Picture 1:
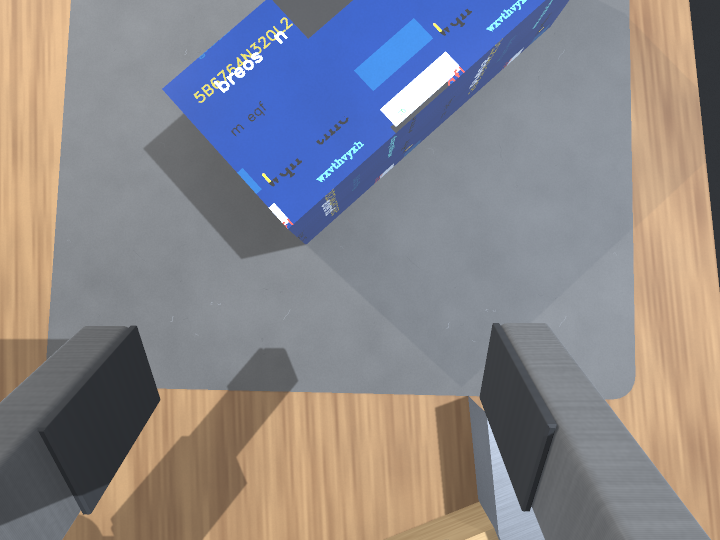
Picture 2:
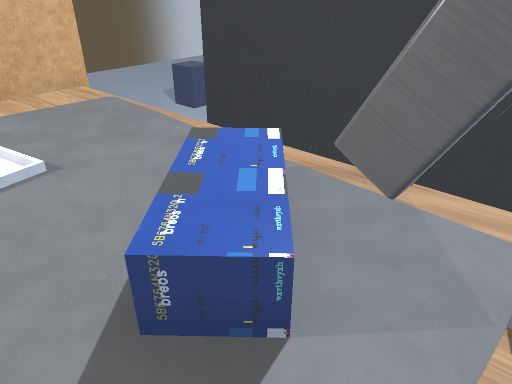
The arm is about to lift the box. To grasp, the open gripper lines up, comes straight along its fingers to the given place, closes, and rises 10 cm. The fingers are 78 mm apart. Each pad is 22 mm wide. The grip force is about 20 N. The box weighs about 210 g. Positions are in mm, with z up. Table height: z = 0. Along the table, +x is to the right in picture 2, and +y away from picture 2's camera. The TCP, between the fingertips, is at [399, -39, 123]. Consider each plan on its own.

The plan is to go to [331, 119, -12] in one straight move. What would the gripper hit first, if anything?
The box

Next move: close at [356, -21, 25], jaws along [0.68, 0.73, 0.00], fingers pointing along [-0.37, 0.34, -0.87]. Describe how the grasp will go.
It slips out as the fingers close.

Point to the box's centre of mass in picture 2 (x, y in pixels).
[228, 205]
